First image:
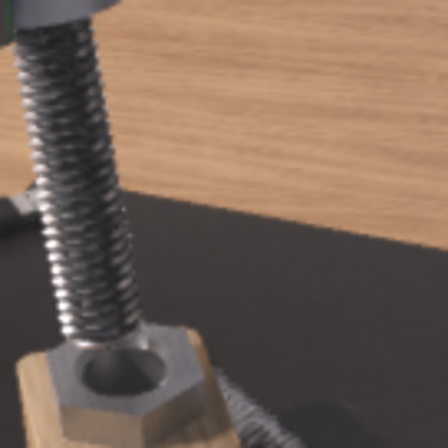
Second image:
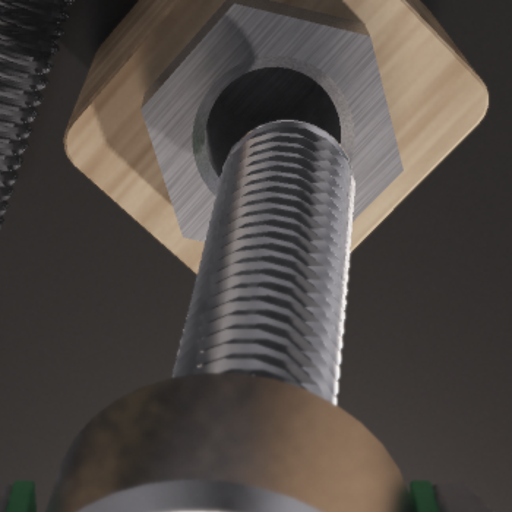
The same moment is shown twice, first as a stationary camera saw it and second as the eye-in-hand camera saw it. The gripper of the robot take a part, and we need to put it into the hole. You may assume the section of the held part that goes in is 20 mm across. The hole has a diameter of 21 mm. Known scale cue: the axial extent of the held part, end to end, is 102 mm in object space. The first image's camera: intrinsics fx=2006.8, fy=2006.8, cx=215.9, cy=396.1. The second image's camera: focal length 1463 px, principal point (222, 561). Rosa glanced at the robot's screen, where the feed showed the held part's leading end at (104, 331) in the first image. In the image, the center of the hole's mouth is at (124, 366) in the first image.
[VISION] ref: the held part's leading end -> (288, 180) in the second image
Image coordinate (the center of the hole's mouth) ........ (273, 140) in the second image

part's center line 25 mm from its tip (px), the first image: (88, 237)
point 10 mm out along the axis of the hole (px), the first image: (121, 333)
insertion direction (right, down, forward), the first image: [0.04, 0.78, 0.62]
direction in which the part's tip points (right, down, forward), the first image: [0.13, 0.88, 0.46]
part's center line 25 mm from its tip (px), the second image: (275, 262)
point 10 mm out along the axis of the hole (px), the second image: (275, 156)
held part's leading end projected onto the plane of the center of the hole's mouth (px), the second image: (286, 162)
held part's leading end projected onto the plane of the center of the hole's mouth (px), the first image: (108, 365)
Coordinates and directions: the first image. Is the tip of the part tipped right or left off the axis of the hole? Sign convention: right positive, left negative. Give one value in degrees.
4
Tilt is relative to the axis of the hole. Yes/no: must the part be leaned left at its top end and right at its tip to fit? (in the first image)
no
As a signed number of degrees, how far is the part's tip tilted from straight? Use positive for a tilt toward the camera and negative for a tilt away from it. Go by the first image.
+11°
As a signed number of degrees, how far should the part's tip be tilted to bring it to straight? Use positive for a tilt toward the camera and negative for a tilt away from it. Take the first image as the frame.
-11°
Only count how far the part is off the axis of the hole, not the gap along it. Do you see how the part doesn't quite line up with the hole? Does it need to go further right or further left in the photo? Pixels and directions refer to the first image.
It needs to go further right.
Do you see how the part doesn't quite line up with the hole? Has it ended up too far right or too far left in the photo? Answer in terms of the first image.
It's ended up too far left.
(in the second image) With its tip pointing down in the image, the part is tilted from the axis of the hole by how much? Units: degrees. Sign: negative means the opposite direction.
-10
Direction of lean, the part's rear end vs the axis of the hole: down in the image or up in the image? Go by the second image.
down
